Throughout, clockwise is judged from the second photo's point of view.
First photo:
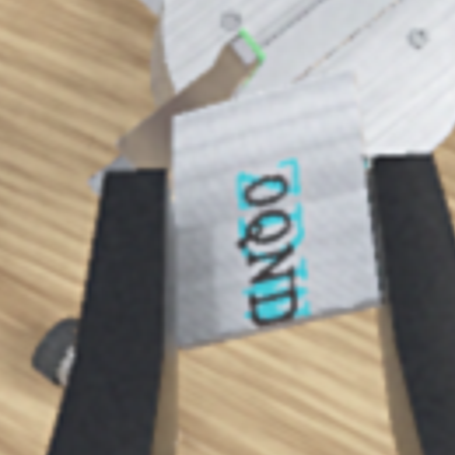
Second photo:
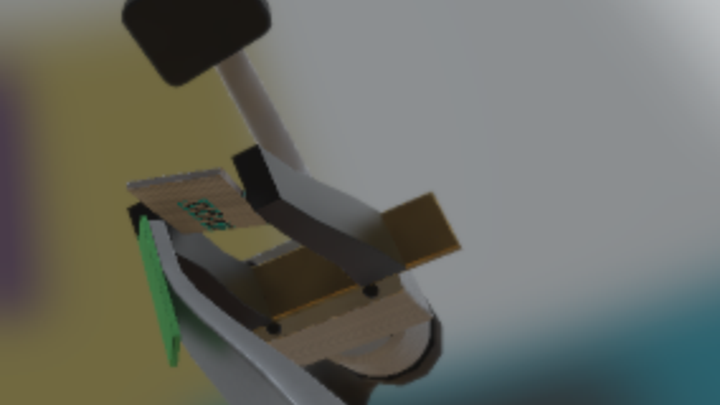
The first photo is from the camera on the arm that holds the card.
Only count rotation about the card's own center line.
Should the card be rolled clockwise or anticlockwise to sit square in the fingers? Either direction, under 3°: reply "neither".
anticlockwise
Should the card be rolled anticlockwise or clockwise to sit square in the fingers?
anticlockwise
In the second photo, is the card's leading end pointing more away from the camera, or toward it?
toward
